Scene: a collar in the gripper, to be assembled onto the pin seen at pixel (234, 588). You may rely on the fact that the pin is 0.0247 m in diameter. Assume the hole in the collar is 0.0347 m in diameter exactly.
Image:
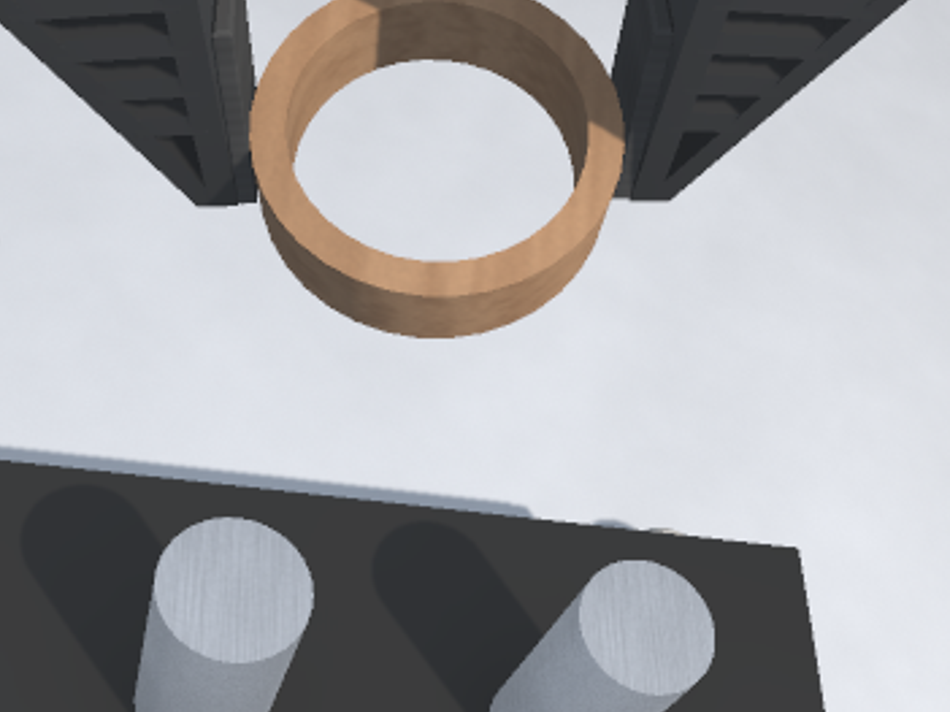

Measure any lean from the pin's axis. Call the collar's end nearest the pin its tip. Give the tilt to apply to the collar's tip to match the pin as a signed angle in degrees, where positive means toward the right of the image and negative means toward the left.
-8°

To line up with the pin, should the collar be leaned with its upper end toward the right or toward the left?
Its upper end should be leaned toward the right.

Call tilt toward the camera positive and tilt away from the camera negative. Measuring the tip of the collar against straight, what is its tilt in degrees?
-19°

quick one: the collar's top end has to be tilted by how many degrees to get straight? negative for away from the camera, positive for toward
-19°

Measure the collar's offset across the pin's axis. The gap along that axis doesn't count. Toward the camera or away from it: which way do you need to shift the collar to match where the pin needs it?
Toward

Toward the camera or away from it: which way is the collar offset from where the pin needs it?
Away

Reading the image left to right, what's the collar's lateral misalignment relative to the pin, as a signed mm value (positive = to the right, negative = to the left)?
+7.0 mm

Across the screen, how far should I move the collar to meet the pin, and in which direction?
7.0 mm to the left

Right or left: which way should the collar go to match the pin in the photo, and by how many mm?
Left, 7.0 mm
